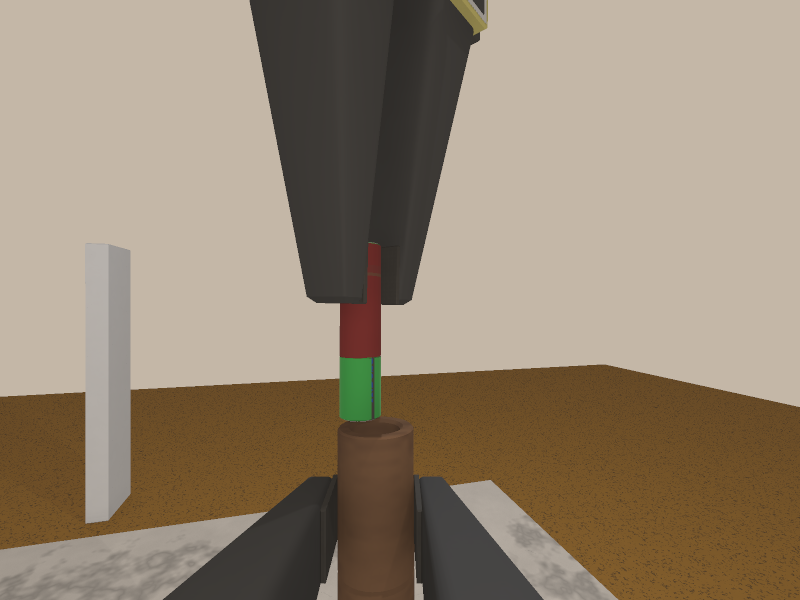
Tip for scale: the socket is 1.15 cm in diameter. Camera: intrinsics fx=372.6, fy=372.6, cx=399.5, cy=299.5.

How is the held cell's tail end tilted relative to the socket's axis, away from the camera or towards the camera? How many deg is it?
0 degrees
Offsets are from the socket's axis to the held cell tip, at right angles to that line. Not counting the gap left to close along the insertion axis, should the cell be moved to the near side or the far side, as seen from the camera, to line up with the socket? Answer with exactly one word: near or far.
near
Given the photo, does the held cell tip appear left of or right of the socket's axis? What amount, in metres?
Left, 0.0038 m
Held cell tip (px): (360, 416)
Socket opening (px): (375, 426)
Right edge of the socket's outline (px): (399, 425)
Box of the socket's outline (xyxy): [351, 419, 399, 433]
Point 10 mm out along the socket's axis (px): (375, 383)
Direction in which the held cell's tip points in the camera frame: [0.00, 1.00, -0.04]
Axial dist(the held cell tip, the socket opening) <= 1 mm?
Yes
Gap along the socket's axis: 0.0004 m
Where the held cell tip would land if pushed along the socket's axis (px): (360, 418)
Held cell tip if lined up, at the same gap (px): (375, 424)
